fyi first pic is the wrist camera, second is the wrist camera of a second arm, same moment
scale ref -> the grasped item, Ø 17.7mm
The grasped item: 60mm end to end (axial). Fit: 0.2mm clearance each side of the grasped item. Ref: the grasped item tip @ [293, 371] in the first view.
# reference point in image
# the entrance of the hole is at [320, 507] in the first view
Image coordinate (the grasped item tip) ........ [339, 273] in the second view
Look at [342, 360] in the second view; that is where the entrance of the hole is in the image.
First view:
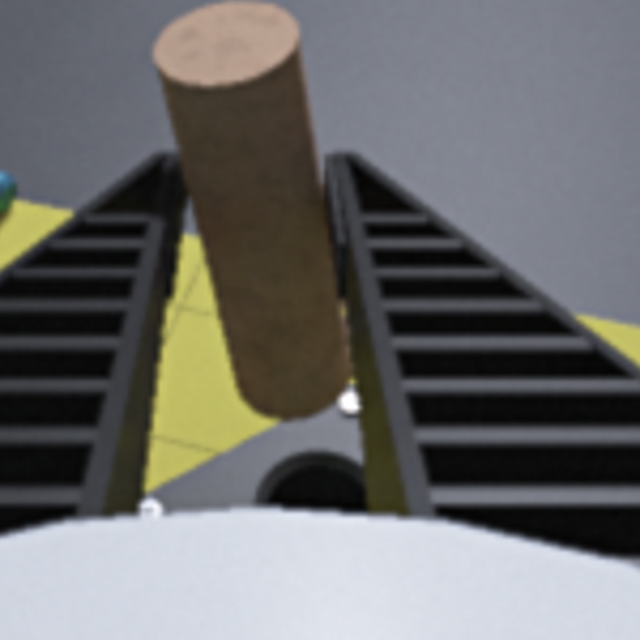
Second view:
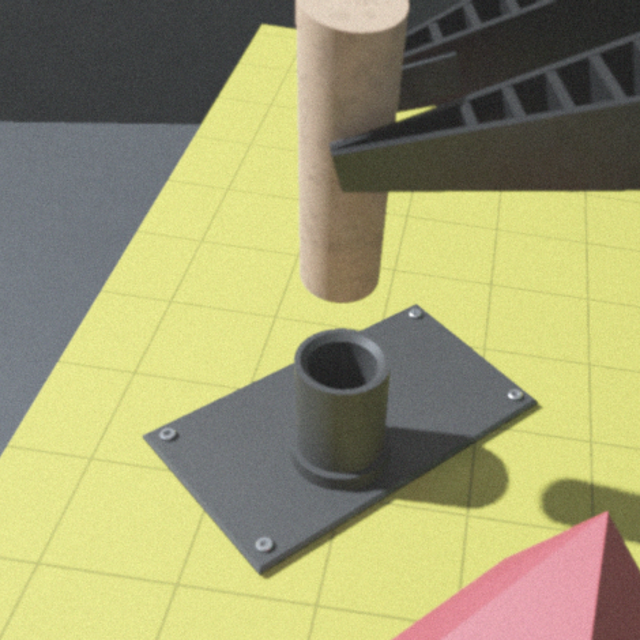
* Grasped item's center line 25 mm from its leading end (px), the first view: [268, 248]
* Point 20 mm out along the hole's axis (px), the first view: [324, 425]
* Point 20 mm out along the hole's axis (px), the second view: [344, 296]
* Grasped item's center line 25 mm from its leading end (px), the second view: [344, 180]
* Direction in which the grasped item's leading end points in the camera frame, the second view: [-0.12, 0.50, 0.86]
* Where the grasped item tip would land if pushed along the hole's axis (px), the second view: [338, 373]
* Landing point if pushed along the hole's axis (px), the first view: [290, 498]

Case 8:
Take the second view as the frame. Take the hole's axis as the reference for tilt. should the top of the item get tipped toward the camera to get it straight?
no

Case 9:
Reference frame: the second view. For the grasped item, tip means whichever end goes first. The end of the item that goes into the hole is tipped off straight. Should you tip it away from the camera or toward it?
toward

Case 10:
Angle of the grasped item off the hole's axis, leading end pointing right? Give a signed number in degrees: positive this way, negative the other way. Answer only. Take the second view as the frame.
-1

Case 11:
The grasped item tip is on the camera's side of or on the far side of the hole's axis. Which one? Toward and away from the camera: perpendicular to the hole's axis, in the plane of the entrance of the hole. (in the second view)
Camera's side
